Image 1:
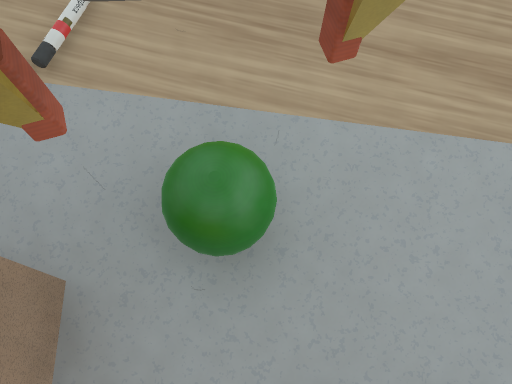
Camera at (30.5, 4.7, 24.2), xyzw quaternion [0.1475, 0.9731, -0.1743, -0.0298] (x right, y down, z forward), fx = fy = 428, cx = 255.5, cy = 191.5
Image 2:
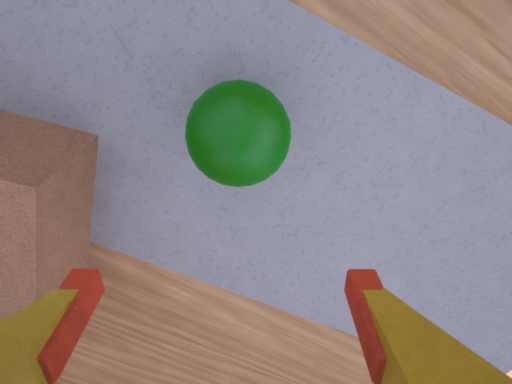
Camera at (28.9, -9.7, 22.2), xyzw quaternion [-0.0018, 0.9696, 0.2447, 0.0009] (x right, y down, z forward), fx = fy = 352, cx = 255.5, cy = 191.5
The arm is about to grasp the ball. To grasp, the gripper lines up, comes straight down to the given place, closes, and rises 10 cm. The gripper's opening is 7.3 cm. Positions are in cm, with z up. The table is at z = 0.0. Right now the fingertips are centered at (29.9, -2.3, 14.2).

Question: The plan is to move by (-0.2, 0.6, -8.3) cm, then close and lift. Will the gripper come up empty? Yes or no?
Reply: Yes

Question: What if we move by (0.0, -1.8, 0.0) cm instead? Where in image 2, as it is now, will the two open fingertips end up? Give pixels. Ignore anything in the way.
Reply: (89, 229) and (353, 229)

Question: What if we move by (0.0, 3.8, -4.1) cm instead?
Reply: (154, 281) and (314, 282)

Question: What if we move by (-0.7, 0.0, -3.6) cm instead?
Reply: (157, 216) and (344, 216)

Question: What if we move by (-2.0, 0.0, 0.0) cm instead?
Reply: (169, 280) and (412, 280)
